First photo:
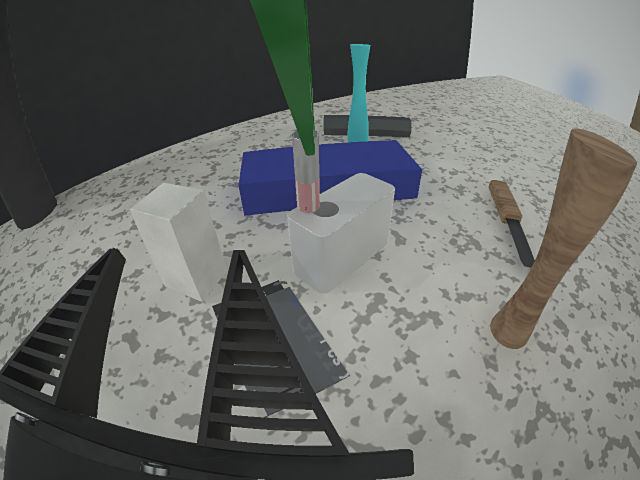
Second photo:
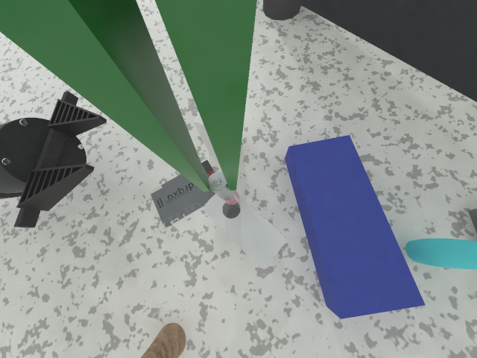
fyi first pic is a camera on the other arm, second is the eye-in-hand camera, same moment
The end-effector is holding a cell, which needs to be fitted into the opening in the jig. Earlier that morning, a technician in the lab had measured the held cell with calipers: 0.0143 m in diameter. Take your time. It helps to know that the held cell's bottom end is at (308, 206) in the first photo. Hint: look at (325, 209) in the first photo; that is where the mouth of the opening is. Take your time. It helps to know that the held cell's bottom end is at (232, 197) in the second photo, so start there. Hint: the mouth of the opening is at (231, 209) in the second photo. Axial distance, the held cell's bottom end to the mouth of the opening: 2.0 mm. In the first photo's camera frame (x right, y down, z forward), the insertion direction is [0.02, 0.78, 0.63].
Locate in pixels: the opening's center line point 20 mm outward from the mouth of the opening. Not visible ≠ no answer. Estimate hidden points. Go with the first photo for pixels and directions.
(325, 181)

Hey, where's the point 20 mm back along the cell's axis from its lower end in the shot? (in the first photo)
(307, 179)

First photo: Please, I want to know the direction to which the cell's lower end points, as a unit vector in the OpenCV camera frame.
[0.01, 0.72, 0.69]

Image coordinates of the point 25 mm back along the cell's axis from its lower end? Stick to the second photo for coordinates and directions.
(225, 190)

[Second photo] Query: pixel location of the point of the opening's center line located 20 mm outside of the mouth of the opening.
(228, 204)

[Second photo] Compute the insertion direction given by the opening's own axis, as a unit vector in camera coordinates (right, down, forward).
[0.08, 0.33, 0.94]

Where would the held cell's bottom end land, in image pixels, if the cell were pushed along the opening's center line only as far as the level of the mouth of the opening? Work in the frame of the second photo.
(232, 198)

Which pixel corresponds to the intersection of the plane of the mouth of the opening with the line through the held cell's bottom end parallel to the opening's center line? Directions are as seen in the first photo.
(308, 208)

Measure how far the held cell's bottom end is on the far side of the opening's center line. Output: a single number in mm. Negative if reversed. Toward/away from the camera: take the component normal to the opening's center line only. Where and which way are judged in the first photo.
1

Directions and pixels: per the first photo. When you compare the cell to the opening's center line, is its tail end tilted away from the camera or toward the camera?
Toward

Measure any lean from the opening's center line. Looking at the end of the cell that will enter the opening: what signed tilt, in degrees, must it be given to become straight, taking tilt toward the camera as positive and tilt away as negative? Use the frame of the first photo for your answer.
5°

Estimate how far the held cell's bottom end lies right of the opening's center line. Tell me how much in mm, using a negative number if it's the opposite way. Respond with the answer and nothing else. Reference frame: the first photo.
-11

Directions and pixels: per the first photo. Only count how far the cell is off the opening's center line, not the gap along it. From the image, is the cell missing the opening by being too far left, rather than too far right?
Yes
